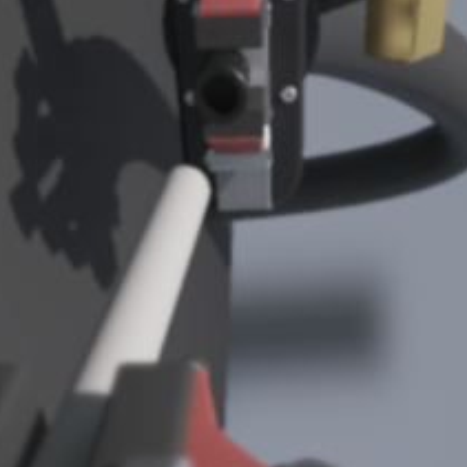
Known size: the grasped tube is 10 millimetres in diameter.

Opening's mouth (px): (220, 96)
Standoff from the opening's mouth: 67.3 mm
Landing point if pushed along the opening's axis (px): (208, 98)
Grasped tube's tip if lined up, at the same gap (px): (201, 186)
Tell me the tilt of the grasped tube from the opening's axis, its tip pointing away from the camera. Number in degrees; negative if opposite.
-1
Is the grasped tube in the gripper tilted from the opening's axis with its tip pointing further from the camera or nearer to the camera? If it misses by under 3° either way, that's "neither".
neither
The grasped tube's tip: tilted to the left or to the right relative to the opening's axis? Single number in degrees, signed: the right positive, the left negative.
+3
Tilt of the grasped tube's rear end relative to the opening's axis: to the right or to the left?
Left
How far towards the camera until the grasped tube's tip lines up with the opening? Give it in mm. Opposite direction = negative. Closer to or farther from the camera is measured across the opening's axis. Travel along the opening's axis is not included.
+1.6
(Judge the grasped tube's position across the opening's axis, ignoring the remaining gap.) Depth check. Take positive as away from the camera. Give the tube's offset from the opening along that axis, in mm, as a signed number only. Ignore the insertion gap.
+1.6
